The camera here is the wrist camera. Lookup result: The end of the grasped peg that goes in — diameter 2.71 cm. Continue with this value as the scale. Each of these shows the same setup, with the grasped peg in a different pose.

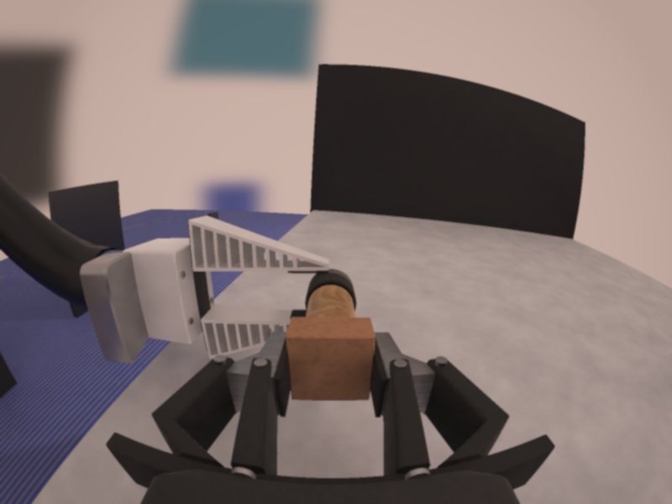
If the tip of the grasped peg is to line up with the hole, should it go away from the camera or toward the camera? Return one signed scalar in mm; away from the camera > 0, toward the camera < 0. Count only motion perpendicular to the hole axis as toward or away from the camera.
+0.1

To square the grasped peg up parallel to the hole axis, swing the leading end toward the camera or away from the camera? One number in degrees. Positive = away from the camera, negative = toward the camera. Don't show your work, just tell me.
0.0

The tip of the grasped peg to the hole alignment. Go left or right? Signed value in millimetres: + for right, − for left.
0.0

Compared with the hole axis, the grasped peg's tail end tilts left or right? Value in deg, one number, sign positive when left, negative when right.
-0.1

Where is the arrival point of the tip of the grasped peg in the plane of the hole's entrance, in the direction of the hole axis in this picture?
[330, 304]

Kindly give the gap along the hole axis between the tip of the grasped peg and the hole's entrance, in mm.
2.7 mm

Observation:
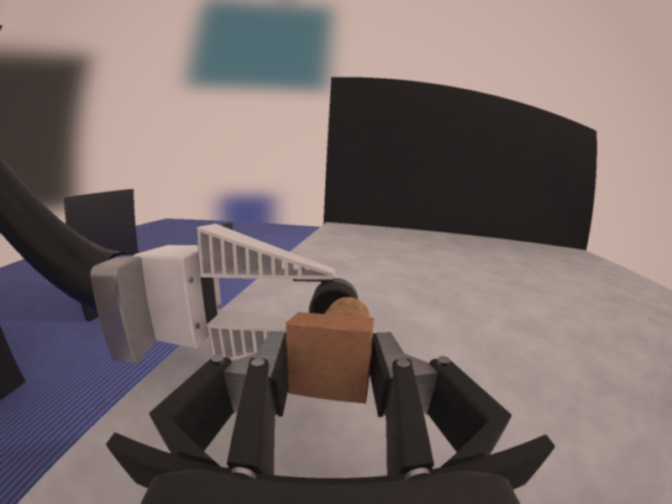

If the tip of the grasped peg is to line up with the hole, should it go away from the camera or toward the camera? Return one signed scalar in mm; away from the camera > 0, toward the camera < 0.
-2.4

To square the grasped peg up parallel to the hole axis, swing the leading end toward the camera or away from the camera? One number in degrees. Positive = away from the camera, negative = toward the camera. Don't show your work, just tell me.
-6.6

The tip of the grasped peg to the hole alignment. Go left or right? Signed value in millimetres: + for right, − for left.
-9.2

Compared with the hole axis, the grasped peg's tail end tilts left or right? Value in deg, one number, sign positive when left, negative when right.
+8.2

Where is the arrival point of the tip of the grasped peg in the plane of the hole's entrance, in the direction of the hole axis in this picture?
[348, 316]

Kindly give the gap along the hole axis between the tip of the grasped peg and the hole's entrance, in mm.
2.8 mm

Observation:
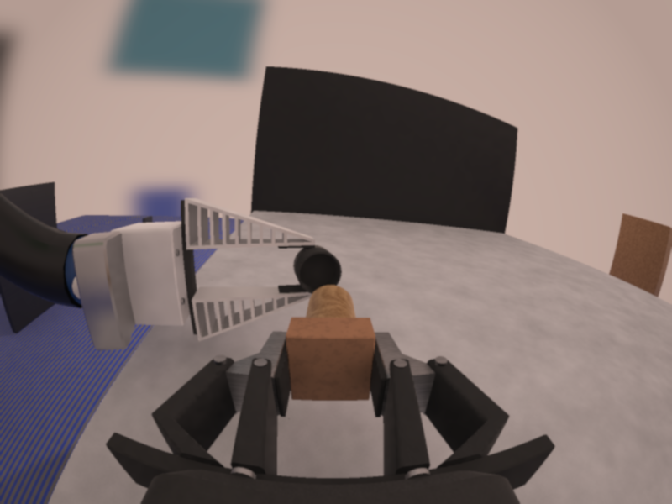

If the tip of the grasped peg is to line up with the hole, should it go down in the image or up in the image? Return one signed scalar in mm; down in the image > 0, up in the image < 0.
-11.7

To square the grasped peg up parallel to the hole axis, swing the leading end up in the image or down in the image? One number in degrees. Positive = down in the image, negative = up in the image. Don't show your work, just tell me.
+0.6

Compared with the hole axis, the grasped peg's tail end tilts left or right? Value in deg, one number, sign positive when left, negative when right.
+14.9

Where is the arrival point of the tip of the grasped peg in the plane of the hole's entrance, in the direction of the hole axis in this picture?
[320, 289]

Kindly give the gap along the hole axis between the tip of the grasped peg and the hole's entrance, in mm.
30.0 mm

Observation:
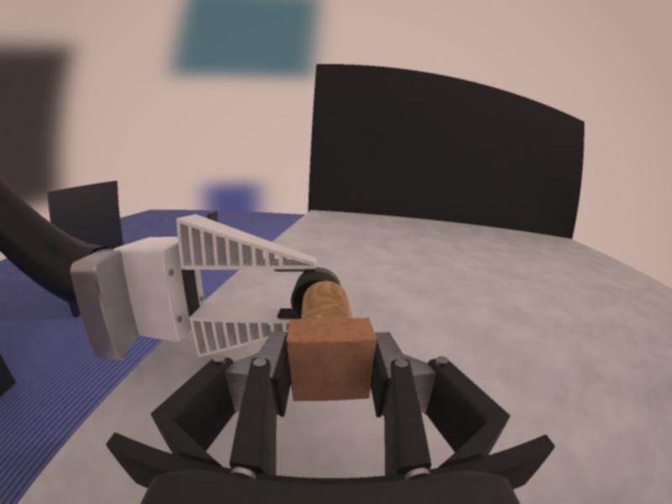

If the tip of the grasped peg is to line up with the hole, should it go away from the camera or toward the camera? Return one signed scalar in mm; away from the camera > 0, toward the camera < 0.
+1.9

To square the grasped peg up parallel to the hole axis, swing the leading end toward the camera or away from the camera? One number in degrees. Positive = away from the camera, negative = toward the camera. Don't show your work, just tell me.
+3.0

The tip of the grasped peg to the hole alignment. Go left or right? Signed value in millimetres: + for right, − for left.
-5.4

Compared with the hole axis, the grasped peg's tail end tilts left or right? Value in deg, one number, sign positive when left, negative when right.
-3.6

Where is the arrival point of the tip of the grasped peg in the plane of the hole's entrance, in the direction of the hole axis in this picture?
[325, 301]

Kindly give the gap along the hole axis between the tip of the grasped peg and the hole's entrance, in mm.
1.3 mm

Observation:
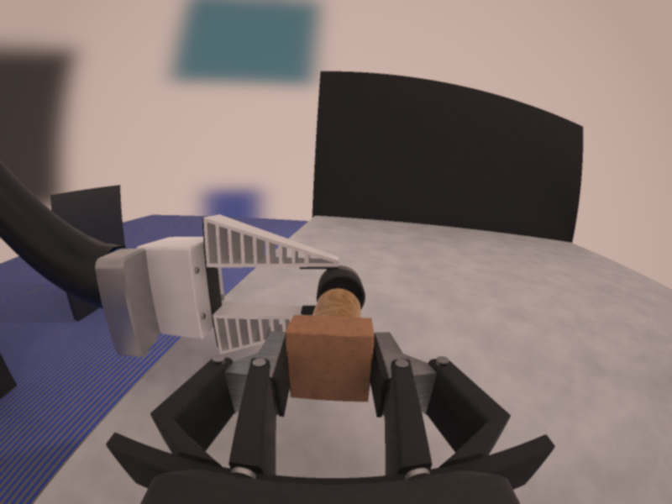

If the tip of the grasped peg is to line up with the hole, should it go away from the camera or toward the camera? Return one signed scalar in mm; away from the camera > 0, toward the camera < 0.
-3.0

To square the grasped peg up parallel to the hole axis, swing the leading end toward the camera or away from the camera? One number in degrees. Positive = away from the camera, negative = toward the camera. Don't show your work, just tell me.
-1.9

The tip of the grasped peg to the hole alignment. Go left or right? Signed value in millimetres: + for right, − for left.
+2.2

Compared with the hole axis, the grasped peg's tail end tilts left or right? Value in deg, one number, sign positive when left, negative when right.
+4.5

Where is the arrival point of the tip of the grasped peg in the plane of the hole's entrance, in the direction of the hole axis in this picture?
[337, 302]

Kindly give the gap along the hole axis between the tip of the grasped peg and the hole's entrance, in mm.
11.1 mm

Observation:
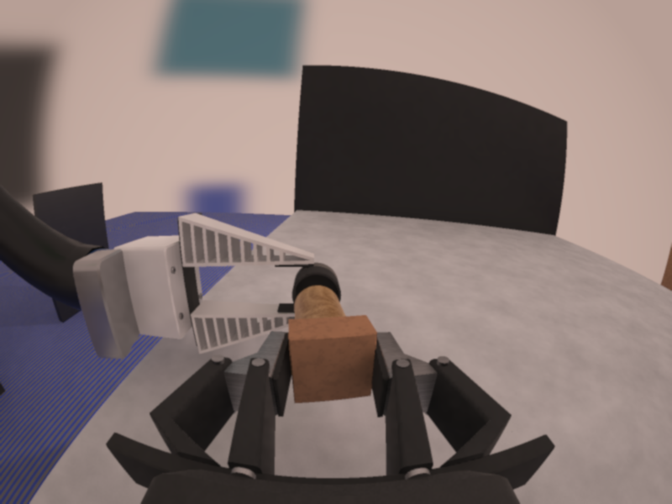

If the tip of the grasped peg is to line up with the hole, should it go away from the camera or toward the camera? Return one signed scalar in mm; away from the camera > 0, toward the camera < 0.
-2.6

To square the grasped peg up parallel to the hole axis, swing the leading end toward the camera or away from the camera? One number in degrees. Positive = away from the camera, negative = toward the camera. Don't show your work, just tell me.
-0.2

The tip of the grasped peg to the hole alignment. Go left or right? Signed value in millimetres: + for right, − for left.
0.0

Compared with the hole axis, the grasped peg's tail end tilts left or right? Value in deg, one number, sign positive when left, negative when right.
-5.2

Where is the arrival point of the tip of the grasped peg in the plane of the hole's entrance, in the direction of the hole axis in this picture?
[316, 299]

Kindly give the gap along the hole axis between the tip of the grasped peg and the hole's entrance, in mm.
10.9 mm

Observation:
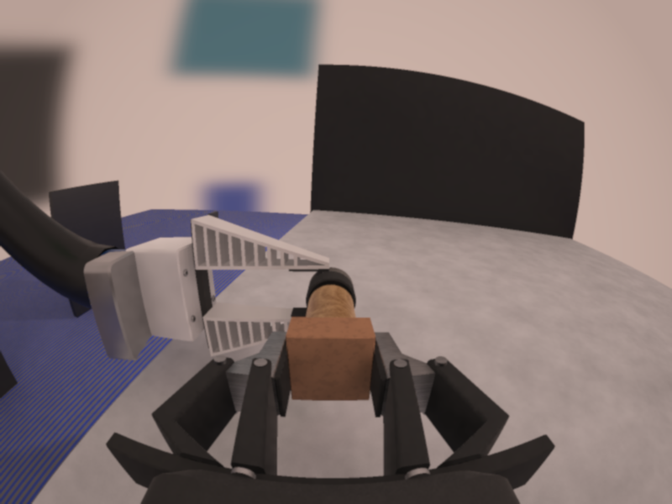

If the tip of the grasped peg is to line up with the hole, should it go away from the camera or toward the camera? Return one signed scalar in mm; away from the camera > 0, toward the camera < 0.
0.0

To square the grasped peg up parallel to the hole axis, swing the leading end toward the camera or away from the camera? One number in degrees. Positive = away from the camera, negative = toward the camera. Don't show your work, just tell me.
0.0

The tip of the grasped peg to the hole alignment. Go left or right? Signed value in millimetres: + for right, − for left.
0.0

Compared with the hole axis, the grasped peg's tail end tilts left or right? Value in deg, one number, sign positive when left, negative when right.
0.0

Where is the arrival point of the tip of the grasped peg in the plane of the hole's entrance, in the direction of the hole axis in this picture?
[330, 301]

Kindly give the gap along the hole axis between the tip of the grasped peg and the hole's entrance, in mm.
6.1 mm
